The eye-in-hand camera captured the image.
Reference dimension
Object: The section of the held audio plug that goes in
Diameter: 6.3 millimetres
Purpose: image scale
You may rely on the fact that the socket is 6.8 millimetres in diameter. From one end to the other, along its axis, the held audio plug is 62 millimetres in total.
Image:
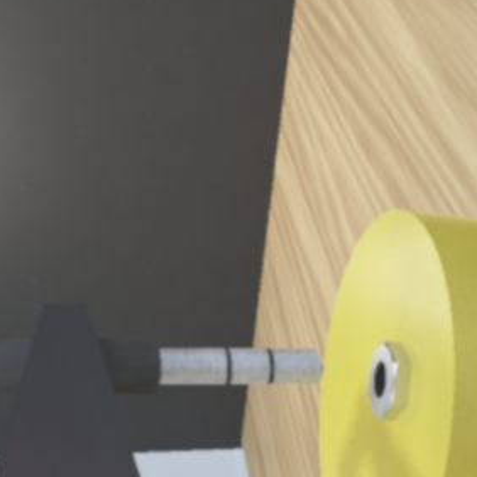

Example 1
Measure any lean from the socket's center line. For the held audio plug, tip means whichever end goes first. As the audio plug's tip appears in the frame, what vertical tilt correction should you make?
Tip tilted down
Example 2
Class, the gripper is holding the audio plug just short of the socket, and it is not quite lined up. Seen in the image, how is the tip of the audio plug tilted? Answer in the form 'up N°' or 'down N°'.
up 7°
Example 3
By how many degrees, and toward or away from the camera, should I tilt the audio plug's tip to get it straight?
2 degrees, toward the camera.
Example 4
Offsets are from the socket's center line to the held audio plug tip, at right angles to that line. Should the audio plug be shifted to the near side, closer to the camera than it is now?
No
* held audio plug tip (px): (320, 366)
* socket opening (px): (380, 379)
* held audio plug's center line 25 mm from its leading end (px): (181, 366)
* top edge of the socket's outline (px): (381, 360)
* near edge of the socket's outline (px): (386, 380)
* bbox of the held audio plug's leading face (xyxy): [316, 354, 324, 378]
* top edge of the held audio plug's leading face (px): (320, 353)
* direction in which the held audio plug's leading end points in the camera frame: [1.00, 0.00, 0.00]
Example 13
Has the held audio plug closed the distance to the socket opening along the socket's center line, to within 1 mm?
no
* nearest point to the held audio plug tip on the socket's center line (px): (317, 371)
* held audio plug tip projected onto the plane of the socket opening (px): (384, 374)
